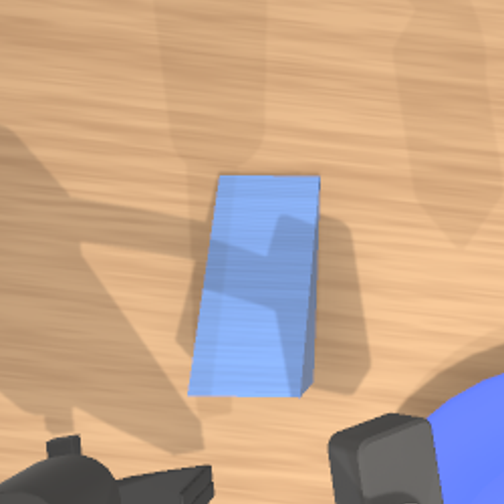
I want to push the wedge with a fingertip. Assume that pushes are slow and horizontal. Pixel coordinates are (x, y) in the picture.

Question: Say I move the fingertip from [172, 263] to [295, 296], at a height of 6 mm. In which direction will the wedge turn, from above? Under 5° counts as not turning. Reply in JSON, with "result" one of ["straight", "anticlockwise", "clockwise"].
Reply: {"result": "clockwise"}
